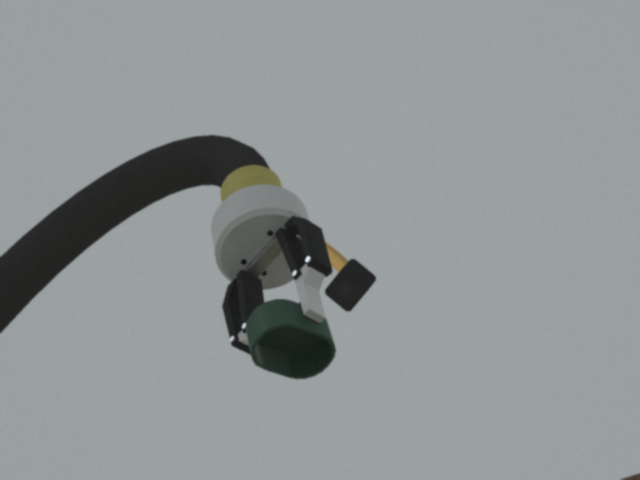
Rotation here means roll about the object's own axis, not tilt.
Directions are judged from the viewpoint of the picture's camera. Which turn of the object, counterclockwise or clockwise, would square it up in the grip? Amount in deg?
clockwise, 7°
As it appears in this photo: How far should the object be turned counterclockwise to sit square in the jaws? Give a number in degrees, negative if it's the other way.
-7
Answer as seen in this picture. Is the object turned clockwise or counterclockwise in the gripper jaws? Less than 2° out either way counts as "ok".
counterclockwise
